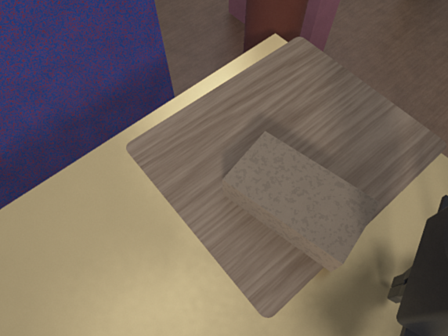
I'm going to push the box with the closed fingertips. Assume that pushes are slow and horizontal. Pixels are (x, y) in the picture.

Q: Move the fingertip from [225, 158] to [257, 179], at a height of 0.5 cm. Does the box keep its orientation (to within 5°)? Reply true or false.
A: true
